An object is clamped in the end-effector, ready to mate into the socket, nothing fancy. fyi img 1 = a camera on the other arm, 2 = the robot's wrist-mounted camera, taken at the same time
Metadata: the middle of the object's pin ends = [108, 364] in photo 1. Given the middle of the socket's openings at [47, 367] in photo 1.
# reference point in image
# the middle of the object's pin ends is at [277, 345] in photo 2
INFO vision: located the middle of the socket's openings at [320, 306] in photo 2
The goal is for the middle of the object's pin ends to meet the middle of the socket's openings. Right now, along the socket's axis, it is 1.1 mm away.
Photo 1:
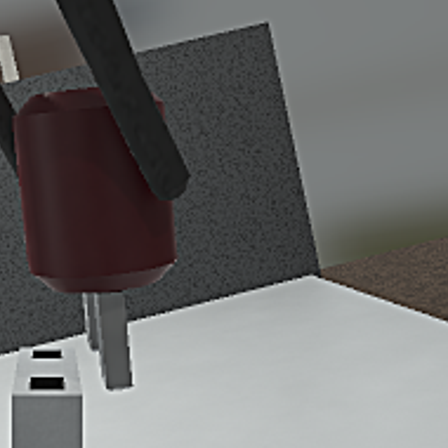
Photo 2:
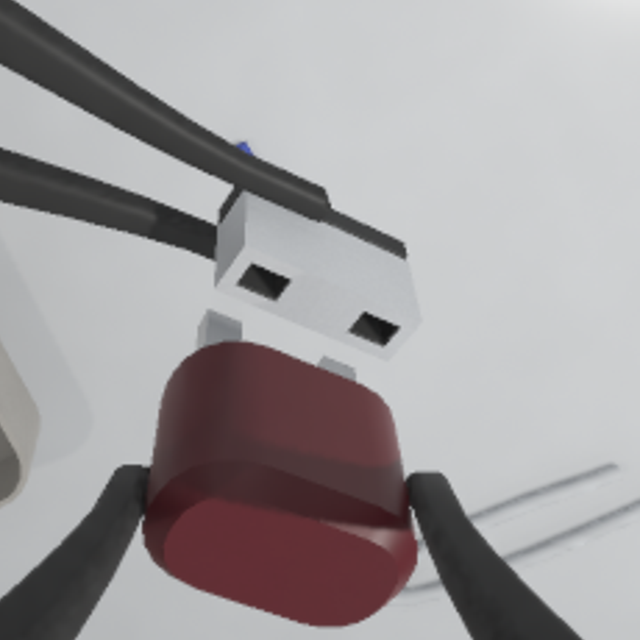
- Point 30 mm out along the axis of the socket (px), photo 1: [47, 194]
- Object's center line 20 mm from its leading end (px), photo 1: [96, 248]
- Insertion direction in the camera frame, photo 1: [0.00, 1.00, 0.03]
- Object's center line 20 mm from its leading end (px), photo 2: [279, 425]
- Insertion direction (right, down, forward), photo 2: [-0.05, -0.55, 0.84]
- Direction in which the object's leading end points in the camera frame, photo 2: [-0.04, -0.44, 0.90]
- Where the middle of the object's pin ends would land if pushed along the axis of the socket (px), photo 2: [277, 341]
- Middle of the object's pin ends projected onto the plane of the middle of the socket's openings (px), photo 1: [108, 370]

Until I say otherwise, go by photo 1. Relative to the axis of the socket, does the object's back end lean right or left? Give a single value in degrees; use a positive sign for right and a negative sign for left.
-6

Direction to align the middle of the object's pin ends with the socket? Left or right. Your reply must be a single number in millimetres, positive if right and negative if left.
-10

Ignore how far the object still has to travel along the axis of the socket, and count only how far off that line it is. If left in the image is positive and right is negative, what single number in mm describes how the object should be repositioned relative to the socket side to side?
+10 mm

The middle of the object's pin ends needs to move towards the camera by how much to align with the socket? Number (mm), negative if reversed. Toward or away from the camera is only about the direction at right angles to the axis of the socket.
-2

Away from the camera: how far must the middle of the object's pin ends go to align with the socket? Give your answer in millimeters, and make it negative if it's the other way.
2

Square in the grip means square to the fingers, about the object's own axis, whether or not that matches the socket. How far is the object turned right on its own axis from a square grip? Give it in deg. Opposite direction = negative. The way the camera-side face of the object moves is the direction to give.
-26

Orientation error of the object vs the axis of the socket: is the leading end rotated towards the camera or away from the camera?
Away

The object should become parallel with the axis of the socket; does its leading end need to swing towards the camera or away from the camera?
Towards

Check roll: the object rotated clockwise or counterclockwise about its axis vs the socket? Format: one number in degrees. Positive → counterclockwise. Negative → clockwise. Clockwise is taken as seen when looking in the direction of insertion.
3
